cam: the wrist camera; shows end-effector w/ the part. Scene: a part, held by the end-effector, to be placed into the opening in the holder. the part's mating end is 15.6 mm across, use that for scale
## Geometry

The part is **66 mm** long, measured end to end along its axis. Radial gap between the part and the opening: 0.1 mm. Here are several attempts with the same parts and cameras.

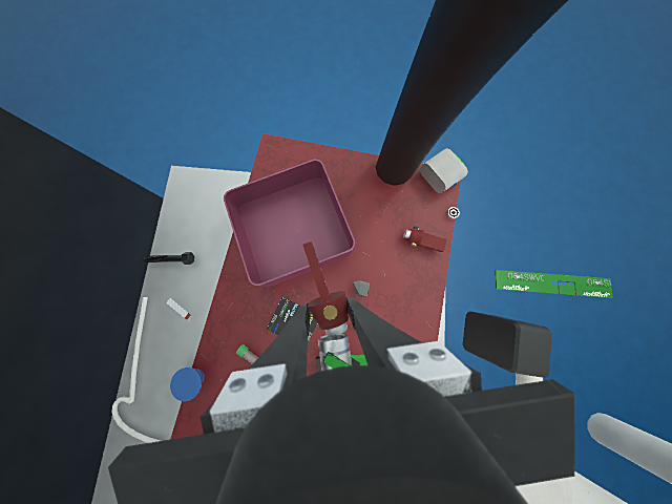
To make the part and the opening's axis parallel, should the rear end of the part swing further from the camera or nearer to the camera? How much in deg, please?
7° further
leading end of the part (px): [337, 331]
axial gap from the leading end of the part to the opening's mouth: 2.4 mm

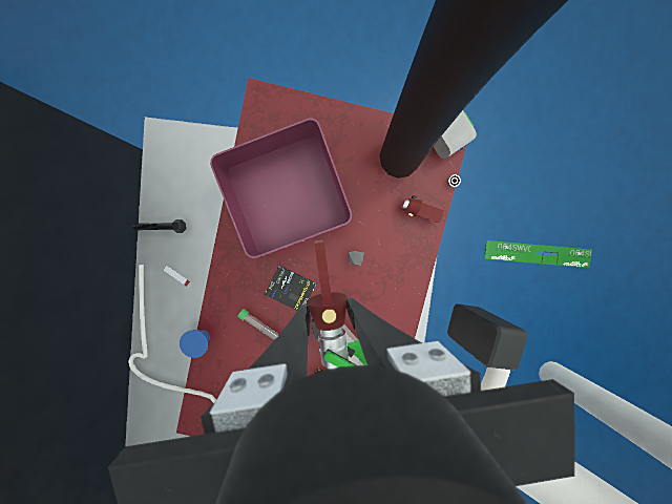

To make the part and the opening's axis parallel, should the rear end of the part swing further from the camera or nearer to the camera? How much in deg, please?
0°

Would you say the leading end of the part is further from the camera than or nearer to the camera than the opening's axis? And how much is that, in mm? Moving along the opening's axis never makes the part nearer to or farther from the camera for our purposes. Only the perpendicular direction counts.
7.7 mm nearer
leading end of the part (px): [331, 332]
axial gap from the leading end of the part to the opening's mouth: 4.6 mm

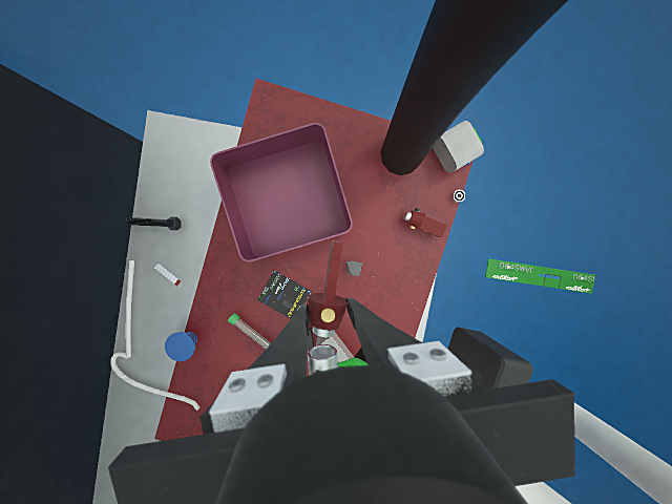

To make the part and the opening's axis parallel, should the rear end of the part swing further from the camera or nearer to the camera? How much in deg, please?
1° nearer

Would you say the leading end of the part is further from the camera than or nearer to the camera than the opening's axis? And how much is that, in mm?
4.7 mm further
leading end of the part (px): [323, 332]
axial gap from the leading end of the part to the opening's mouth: 11.6 mm

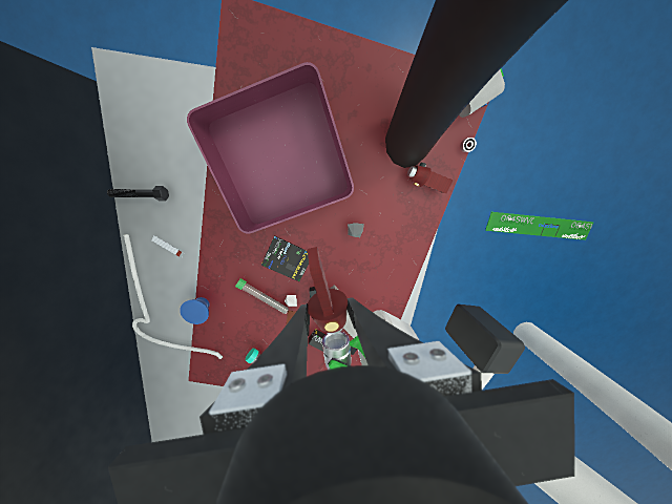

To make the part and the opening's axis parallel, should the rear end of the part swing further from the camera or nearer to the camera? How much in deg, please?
12° further

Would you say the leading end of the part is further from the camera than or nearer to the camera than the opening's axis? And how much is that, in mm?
2.1 mm further
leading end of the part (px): [333, 325]
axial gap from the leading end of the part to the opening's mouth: 11.6 mm
